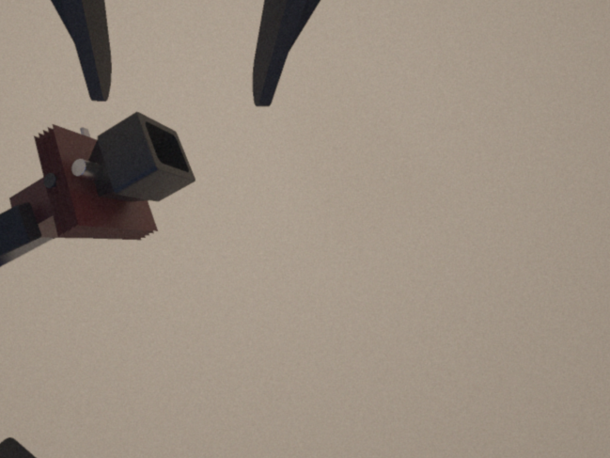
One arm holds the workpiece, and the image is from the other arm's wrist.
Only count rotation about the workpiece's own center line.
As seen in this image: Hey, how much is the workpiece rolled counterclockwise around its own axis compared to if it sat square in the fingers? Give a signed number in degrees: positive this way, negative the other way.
-14.7
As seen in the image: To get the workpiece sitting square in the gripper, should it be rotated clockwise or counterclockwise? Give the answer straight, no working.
Counterclockwise
